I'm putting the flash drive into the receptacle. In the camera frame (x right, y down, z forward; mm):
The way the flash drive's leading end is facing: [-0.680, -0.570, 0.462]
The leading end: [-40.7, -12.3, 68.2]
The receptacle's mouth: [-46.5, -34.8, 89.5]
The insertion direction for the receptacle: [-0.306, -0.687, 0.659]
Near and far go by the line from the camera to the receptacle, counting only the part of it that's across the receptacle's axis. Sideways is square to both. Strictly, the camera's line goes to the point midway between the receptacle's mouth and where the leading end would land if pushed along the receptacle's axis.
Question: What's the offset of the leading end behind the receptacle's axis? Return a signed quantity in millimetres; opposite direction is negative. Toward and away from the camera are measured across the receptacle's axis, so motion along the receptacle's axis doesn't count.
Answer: 2
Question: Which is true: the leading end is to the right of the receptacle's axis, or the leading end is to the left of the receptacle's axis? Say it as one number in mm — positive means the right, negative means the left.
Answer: -4
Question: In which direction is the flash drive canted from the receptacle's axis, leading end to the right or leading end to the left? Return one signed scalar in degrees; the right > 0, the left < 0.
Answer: -24.1
